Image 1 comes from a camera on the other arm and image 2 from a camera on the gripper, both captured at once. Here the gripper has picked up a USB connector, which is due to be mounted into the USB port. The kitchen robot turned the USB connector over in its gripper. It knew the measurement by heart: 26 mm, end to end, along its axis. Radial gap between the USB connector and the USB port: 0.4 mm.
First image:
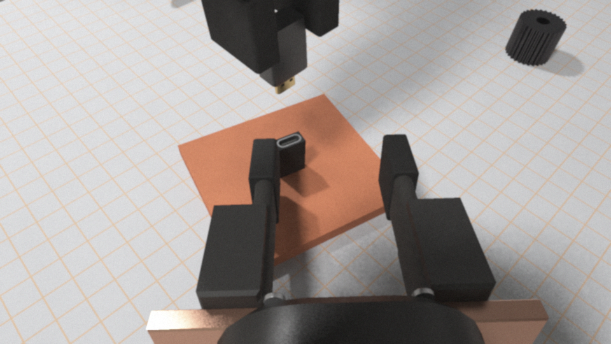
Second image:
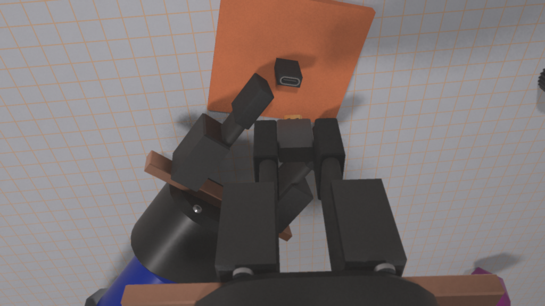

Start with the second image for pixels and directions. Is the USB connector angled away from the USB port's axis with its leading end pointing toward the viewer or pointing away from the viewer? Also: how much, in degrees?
Away, 1 degree
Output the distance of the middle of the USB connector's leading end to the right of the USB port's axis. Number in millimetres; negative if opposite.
-3
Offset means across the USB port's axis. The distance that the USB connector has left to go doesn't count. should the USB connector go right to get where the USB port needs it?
yes
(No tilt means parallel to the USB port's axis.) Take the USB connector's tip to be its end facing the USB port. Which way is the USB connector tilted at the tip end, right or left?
Right
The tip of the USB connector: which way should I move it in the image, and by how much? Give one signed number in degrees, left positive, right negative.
4°
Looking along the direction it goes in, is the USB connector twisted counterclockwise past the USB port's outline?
Yes.
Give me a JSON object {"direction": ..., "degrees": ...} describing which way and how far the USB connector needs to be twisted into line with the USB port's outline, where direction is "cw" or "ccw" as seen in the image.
{"direction": "cw", "degrees": 14}
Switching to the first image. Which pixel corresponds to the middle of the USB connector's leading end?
(285, 88)
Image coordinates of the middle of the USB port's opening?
(289, 140)
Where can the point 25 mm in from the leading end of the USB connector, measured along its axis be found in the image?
(278, 24)
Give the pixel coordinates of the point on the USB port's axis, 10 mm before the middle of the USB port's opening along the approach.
(289, 122)
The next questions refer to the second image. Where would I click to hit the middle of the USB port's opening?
(290, 81)
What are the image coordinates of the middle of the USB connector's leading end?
(292, 116)
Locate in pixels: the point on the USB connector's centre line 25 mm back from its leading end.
(295, 152)
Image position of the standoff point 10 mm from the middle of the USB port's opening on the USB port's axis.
(292, 91)
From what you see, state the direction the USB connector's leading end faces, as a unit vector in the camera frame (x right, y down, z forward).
[-0.02, -0.65, 0.76]
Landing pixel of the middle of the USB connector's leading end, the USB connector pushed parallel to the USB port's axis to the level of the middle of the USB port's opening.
(285, 83)
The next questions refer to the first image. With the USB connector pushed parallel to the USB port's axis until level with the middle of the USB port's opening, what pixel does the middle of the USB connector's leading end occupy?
(286, 145)
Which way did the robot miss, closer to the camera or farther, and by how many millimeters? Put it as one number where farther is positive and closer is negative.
-2 mm
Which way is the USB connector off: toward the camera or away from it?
Toward the camera, 2 mm.
